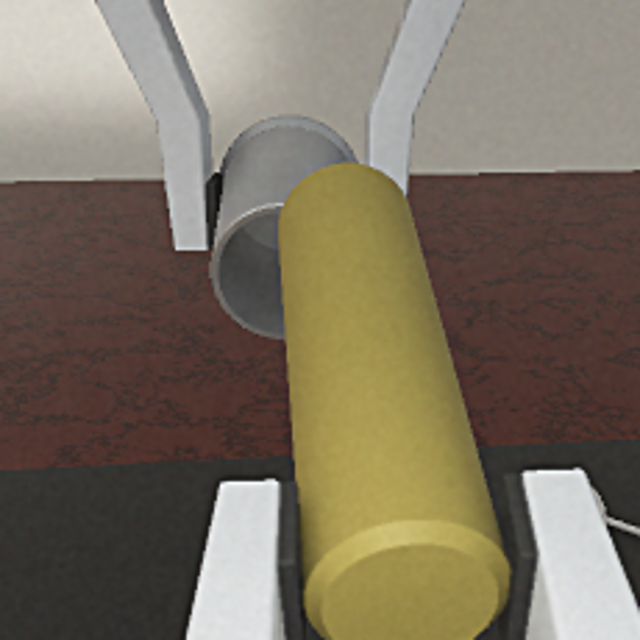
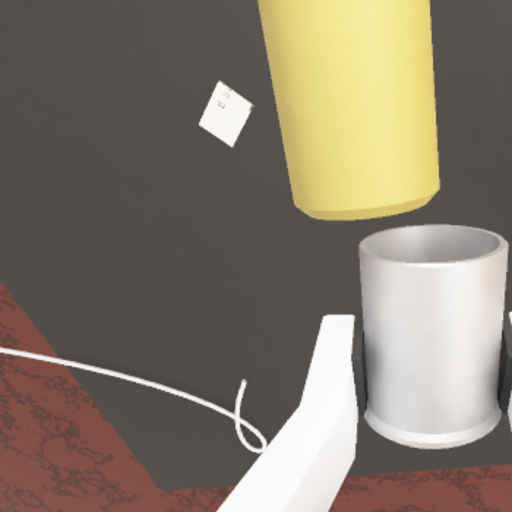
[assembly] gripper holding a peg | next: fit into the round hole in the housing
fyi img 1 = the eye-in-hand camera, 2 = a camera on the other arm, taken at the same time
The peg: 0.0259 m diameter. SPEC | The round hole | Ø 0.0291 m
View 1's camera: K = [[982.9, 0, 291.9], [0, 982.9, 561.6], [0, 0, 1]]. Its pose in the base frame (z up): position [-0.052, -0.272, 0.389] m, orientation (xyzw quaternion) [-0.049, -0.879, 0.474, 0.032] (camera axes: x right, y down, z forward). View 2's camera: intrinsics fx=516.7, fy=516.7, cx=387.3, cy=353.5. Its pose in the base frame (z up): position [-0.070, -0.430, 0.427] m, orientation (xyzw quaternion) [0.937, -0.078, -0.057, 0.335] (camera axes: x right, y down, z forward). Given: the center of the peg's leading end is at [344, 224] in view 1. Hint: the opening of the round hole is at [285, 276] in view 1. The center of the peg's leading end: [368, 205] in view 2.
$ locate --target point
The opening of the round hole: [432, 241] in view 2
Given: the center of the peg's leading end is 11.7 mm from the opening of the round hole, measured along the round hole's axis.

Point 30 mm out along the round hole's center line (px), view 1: [280, 354]
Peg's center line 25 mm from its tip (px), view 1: [355, 291]
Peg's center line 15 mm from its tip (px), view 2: [357, 114]
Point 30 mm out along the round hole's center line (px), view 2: [433, 88]
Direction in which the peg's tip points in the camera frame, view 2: [0.10, 0.89, 0.45]
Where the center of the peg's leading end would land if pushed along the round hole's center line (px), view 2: [371, 268]
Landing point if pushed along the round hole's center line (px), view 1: [343, 197]
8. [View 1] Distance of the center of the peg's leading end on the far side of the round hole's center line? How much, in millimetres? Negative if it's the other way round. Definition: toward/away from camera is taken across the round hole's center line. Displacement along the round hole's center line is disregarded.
-17.9
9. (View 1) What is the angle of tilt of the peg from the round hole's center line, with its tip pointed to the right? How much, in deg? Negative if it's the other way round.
-4
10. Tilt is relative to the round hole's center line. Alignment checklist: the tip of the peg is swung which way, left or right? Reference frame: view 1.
left
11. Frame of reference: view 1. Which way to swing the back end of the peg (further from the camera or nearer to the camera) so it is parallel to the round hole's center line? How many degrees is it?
0°
